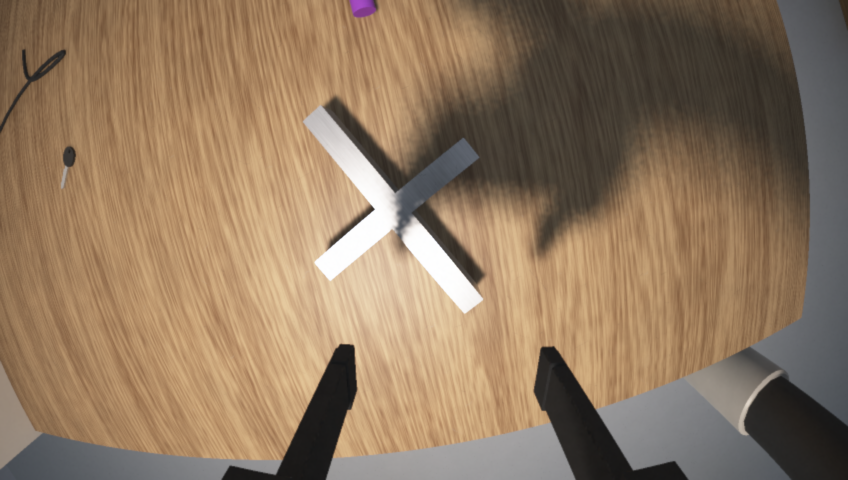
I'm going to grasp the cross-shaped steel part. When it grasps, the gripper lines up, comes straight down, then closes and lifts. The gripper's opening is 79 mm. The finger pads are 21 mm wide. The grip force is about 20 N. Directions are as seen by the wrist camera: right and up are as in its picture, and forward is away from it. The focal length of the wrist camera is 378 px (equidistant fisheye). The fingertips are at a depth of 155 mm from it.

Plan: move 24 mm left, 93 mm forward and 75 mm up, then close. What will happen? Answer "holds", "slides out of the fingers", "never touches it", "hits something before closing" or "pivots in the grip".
holds
